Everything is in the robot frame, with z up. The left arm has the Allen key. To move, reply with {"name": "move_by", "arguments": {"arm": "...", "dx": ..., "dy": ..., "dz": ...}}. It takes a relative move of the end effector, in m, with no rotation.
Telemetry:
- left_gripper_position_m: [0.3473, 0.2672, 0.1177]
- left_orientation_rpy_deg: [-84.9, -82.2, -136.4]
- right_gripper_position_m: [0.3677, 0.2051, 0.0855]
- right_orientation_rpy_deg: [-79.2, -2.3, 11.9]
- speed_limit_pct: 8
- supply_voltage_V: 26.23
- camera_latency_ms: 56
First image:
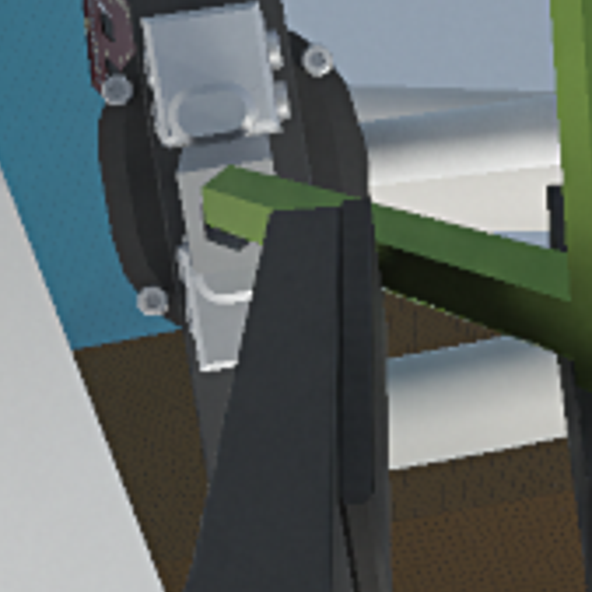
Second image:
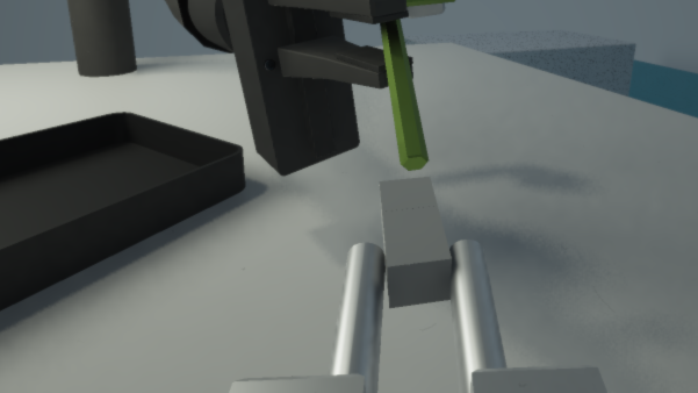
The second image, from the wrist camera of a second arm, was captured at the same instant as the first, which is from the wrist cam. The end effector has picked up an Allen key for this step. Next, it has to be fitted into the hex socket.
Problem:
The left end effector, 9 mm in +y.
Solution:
{"name": "move_by", "arguments": {"arm": "left", "dx": 0.0000, "dy": 0.0090, "dz": 0.0000}}
